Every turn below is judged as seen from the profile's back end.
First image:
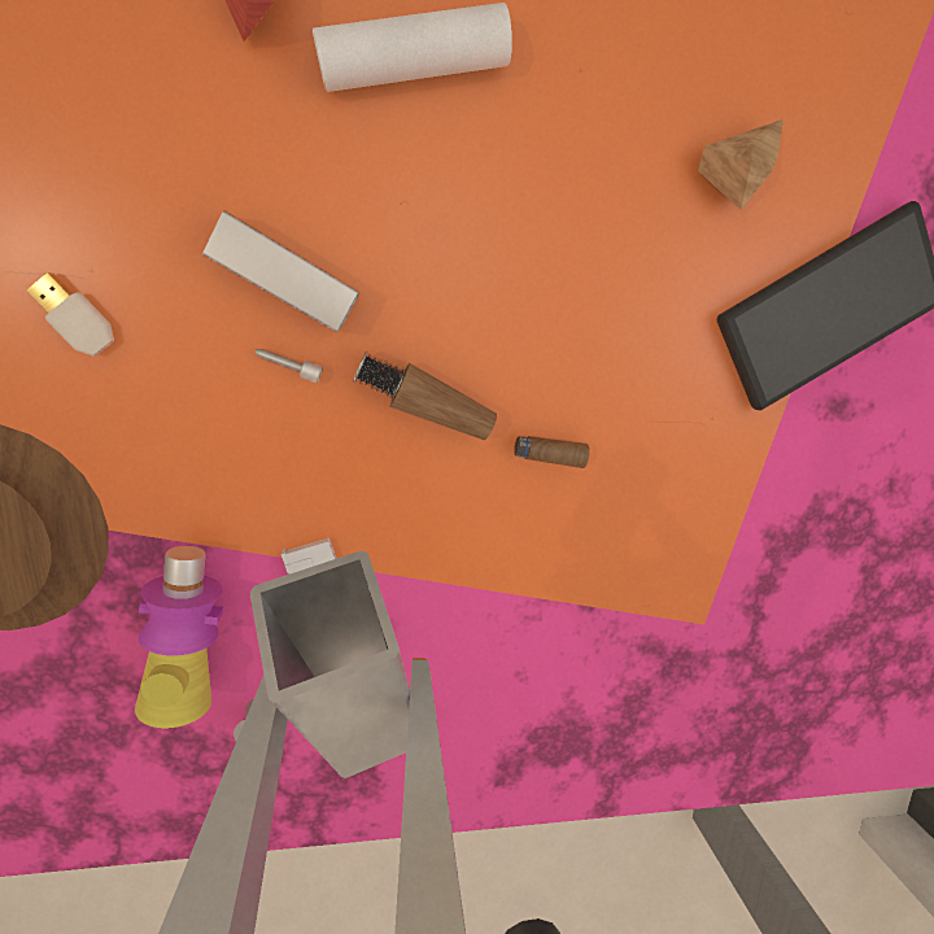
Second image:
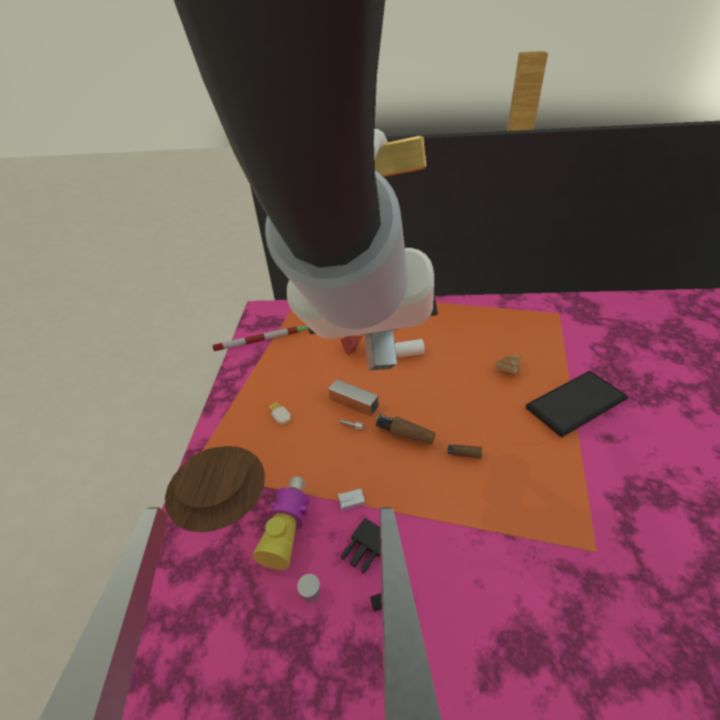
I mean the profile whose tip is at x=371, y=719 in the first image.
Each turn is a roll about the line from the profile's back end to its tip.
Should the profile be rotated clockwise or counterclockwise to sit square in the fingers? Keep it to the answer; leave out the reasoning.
clockwise
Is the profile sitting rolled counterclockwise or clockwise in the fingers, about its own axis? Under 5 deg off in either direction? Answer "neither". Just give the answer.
counterclockwise
